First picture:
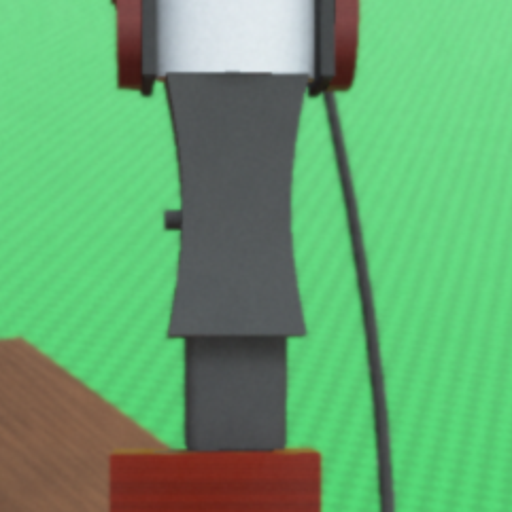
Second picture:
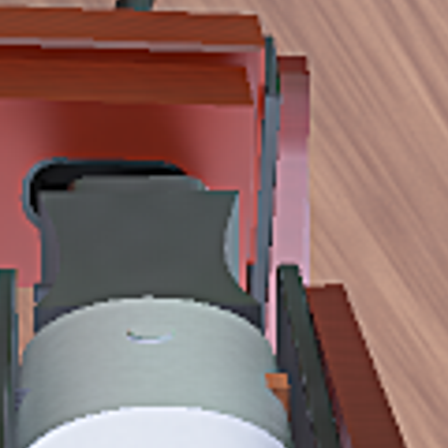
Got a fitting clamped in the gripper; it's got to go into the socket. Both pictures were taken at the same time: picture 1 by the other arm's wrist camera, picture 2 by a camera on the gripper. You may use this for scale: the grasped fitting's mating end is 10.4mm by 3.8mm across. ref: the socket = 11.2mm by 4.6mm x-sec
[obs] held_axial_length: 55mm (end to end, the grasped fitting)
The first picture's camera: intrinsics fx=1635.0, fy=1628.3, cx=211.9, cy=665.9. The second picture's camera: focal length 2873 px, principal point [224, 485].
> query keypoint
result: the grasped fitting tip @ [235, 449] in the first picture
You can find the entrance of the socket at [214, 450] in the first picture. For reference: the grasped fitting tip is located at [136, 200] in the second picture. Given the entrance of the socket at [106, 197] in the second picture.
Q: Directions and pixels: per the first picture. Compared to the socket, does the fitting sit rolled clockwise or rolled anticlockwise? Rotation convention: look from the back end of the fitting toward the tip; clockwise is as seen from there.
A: anticlockwise
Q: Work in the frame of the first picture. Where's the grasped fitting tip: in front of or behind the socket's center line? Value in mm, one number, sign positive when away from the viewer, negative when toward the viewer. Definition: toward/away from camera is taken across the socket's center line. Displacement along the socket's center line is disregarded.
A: 0
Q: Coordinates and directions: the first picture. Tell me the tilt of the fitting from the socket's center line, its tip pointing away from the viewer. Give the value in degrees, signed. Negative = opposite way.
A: 0.0
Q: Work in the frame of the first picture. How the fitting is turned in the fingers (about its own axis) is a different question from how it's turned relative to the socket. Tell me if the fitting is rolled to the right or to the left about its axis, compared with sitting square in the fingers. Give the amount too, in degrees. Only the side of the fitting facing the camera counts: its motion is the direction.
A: 0.0°
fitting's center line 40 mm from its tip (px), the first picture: [234, 37]
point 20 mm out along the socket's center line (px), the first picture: [213, 249]
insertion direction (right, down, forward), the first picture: [0.00, 0.99, 0.17]
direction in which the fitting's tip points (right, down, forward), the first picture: [0.00, 0.99, 0.17]
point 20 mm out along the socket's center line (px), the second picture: [109, 282]
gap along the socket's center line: 0 mm
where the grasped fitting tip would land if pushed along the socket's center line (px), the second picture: [136, 200]
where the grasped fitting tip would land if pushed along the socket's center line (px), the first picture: [235, 450]
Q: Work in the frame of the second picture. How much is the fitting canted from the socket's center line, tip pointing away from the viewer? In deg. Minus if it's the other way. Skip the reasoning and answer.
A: 0.0
